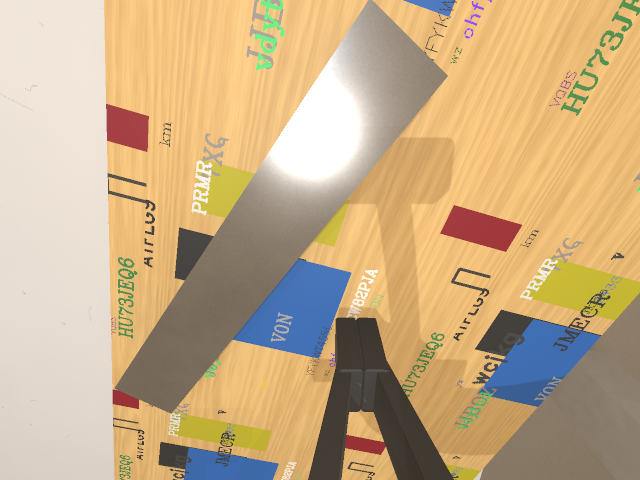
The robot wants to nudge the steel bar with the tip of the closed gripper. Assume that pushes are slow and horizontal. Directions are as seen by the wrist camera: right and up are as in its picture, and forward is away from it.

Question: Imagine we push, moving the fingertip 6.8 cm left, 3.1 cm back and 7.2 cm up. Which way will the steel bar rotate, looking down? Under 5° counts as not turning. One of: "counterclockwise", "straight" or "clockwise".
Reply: counterclockwise

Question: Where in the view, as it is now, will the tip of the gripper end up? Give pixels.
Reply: (204, 191)

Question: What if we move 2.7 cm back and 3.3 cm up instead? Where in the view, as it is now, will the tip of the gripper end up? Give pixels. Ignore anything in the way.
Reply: (362, 283)

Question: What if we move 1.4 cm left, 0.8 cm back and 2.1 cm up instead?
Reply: (328, 301)
